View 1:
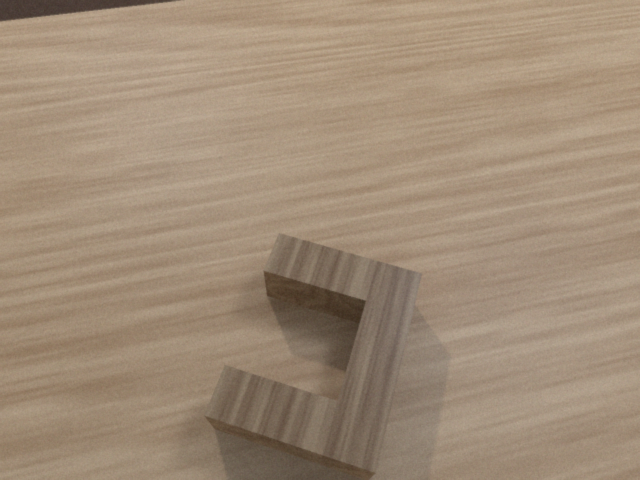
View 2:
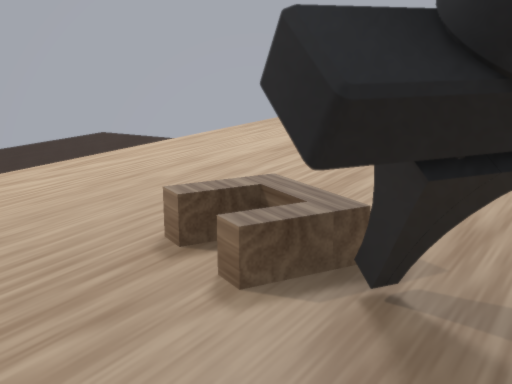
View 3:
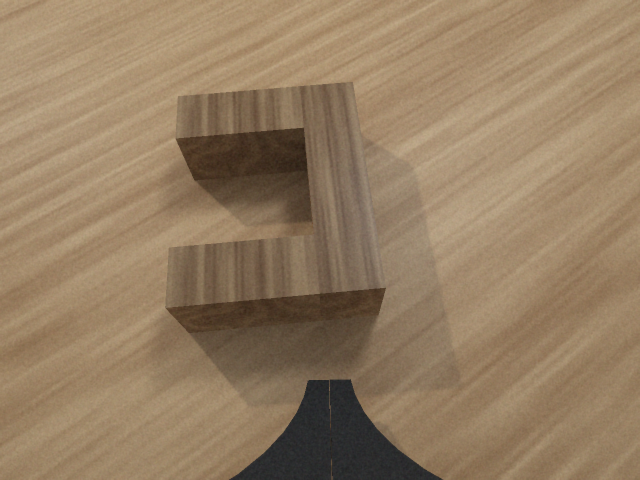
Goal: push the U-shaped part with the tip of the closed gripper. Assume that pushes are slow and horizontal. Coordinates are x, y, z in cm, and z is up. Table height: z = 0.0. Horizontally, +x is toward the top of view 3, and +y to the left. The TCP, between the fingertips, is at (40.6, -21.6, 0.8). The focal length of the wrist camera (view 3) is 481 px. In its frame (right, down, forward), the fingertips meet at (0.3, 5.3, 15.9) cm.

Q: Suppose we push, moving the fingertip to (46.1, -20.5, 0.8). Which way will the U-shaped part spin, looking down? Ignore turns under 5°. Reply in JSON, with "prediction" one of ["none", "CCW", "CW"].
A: {"prediction": "none"}

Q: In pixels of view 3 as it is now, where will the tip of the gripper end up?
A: (300, 251)

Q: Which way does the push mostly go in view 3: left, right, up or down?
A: up
